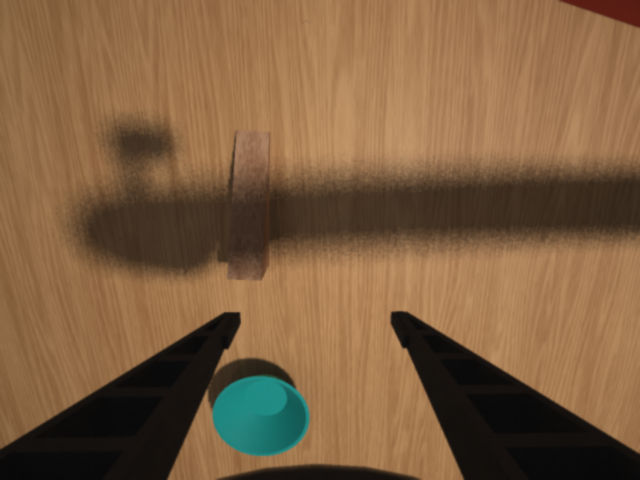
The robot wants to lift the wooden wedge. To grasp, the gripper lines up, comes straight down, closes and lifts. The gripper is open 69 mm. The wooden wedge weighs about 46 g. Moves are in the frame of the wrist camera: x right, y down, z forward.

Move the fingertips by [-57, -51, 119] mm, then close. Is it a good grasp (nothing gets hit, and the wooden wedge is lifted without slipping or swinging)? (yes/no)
yes
